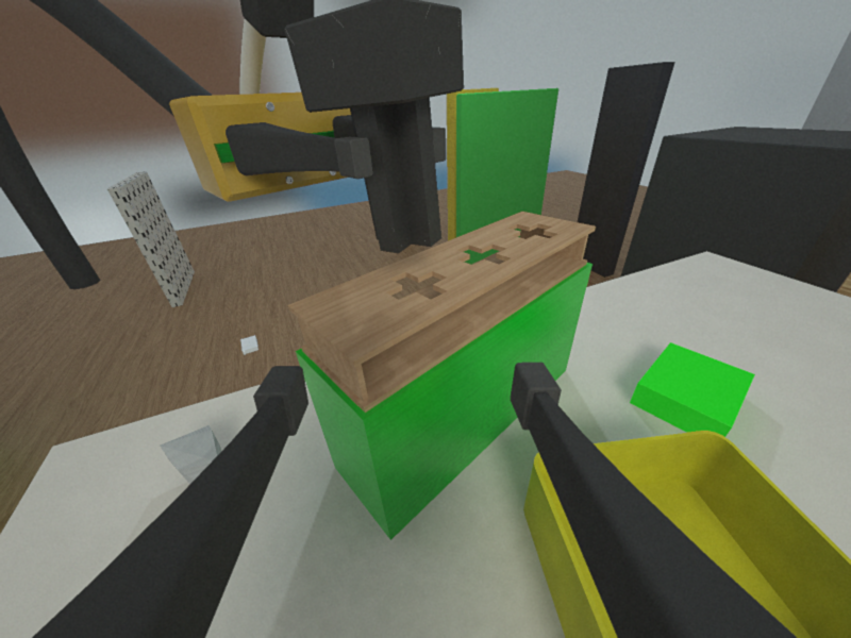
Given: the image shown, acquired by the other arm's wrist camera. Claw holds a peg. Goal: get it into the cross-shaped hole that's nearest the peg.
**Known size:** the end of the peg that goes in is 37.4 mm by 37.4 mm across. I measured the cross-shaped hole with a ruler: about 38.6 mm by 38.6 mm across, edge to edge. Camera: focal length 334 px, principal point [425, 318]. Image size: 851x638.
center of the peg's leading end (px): [408, 238]
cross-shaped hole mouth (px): [417, 284]
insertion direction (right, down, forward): [0.05, 0.83, 0.55]
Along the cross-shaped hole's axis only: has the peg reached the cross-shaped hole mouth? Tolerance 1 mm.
no
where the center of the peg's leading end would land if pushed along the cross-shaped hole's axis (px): [411, 282]
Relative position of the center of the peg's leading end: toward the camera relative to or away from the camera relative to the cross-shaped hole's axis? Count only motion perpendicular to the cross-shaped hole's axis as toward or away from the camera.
away
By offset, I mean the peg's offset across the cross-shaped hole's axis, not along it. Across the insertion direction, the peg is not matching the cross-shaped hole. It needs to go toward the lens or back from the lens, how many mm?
Toward the lens, 4 mm.
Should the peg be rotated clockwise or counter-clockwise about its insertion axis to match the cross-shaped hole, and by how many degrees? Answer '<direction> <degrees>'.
clockwise 16.2
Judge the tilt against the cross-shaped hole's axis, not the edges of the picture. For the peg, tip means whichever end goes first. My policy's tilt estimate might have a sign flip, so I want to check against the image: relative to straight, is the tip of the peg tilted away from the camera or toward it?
The tip is tilted away from the camera.
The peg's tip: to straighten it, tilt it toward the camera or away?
Toward, by 1.6°.
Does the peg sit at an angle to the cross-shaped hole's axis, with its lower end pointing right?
yes
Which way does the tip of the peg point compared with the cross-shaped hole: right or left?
Right
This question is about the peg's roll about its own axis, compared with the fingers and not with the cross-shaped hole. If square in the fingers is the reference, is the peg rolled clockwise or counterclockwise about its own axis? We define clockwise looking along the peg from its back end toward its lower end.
counterclockwise
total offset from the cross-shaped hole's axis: 5 mm
